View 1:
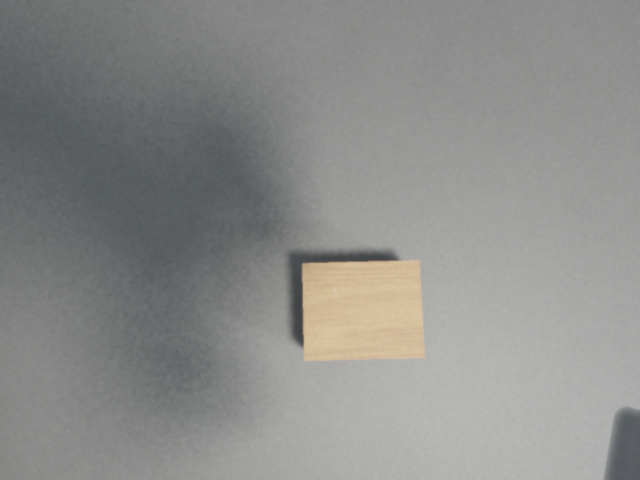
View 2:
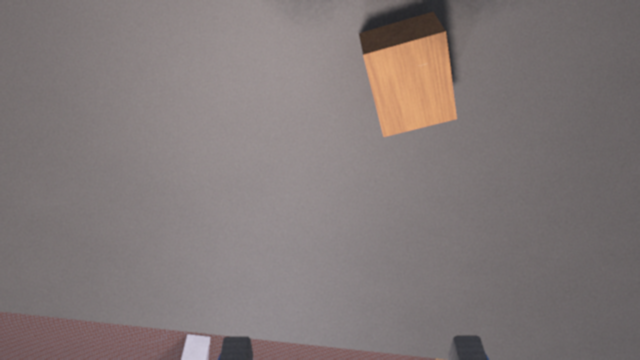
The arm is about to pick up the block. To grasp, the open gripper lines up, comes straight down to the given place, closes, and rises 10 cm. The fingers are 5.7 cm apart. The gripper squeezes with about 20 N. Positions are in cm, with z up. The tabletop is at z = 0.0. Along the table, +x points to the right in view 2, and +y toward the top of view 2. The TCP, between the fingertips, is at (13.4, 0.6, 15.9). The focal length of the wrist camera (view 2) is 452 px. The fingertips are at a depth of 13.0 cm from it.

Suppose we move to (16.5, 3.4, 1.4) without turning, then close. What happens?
It's held firmly, and lifts cleanly.
